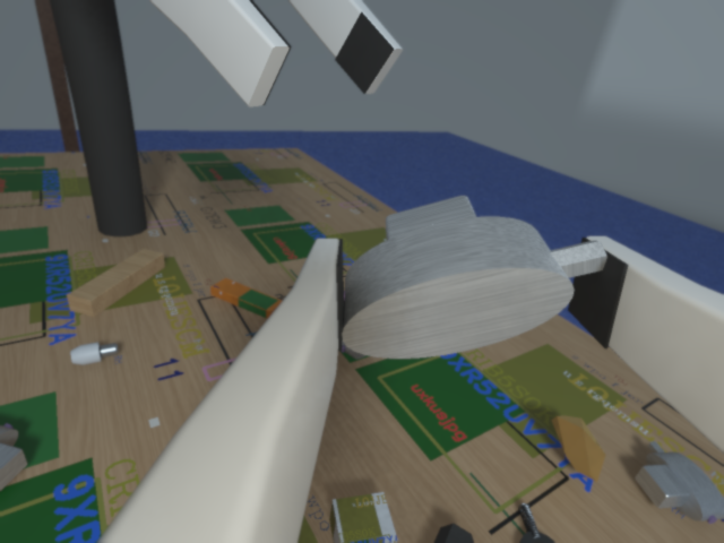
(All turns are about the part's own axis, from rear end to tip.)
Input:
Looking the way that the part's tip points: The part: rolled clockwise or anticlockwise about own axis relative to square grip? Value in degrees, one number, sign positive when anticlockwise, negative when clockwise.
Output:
17
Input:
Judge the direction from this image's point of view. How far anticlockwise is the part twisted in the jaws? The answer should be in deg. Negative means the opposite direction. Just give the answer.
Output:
17
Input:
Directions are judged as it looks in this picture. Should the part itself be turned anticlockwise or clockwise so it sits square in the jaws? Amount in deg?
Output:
clockwise, 17 degrees
